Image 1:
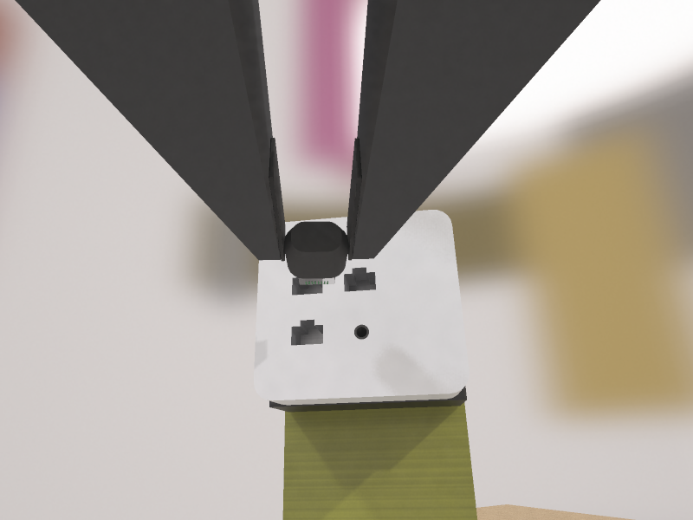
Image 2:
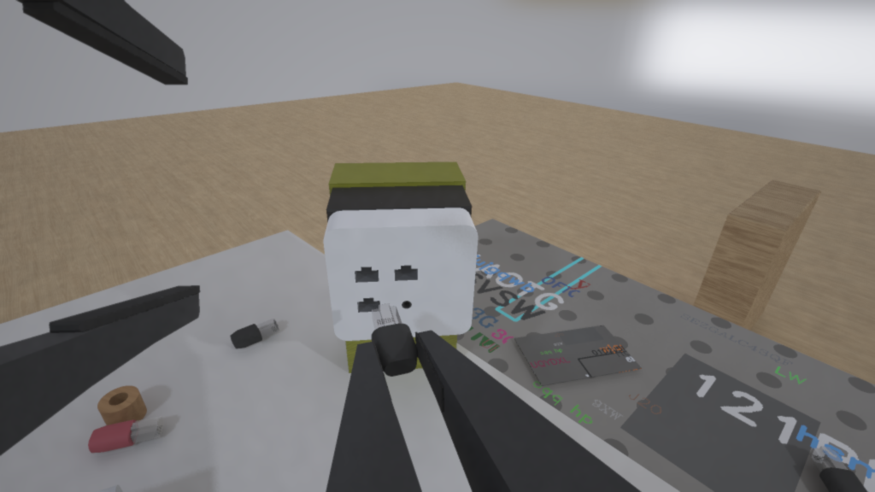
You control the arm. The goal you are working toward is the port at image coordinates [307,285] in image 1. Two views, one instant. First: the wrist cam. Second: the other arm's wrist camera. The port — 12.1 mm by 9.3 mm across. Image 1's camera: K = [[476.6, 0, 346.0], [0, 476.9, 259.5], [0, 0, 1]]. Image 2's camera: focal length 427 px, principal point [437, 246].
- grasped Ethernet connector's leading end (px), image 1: [316, 275]
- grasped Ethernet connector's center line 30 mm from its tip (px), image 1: [316, 243]
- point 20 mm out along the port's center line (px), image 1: [295, 267]
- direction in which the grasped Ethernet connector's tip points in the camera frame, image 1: [-0.06, 0.32, 0.95]
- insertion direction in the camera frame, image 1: [0.14, 0.36, 0.92]
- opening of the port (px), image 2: [366, 276]
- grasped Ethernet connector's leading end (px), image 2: [384, 312]
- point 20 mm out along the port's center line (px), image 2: [365, 298]
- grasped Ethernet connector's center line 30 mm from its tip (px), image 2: [398, 357]
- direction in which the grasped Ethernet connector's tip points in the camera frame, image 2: [-0.30, -0.51, 0.81]
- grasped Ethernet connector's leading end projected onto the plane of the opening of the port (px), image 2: [384, 283]
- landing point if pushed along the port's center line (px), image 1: [329, 296]
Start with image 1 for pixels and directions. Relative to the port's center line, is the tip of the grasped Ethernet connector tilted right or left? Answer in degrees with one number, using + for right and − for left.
-11
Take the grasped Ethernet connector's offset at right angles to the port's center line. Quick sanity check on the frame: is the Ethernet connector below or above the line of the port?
Below
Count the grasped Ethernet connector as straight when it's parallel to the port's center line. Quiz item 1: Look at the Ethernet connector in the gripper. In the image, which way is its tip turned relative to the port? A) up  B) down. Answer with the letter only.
A
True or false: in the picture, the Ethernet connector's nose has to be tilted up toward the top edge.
False
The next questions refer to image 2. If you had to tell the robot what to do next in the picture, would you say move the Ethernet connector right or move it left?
I'd say move it left.
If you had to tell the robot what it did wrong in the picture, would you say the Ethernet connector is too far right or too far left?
I'd say it's too far right.
